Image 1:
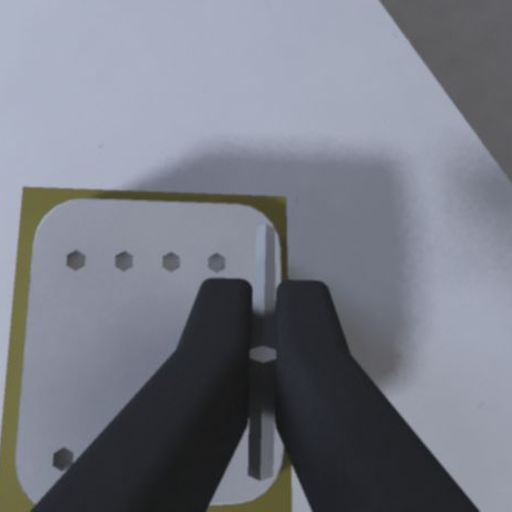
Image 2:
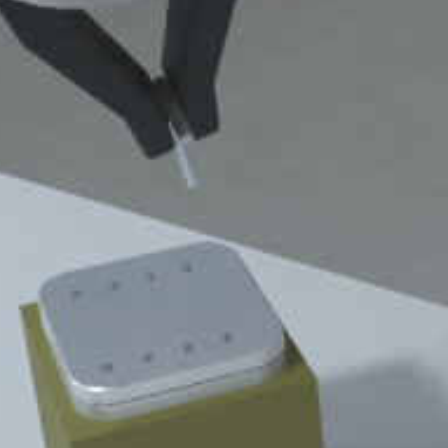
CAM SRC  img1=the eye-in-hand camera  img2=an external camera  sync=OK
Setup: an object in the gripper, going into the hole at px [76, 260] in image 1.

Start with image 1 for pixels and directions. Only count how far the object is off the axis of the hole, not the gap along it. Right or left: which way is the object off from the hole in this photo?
It's off to the right.
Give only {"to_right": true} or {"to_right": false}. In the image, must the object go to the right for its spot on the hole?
{"to_right": false}
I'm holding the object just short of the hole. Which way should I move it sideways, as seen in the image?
Left.
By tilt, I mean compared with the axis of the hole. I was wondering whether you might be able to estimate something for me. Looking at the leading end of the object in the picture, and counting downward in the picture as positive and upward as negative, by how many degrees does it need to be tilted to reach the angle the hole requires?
+31°
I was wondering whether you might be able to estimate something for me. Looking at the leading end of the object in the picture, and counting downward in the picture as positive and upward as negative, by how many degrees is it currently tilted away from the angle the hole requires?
-31°
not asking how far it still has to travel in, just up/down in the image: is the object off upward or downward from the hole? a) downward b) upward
b
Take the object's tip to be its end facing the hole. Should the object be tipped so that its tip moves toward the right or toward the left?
Its tip should move toward the left.
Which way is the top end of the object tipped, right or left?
It's tipped left.
